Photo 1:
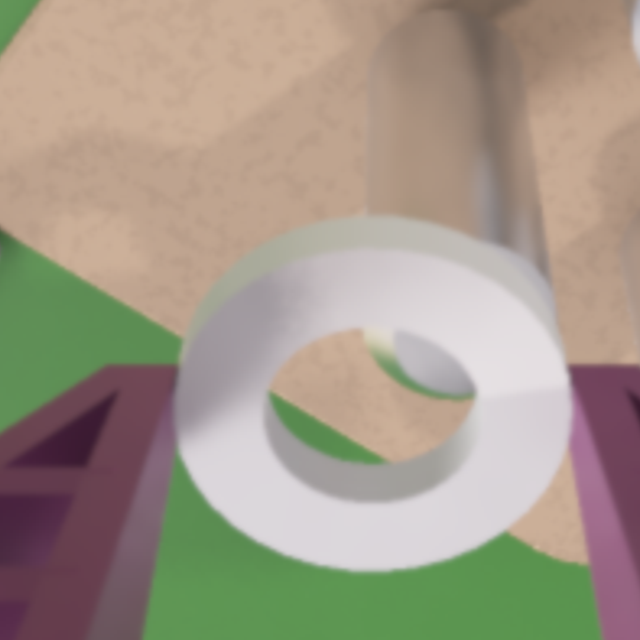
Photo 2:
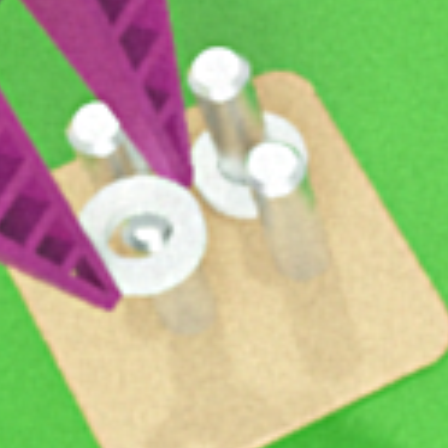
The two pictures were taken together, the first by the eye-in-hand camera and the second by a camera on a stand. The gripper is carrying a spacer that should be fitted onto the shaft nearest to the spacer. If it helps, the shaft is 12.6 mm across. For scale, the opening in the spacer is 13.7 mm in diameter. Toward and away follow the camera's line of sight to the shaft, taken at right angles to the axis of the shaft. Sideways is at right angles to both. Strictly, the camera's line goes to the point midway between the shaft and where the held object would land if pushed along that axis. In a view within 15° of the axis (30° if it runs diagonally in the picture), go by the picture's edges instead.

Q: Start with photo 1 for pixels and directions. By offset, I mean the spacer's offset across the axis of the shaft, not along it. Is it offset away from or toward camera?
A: Away

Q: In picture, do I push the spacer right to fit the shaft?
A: Yes

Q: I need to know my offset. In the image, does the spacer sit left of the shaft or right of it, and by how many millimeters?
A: Left of it, 5.7 mm

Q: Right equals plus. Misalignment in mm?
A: -5.7 mm
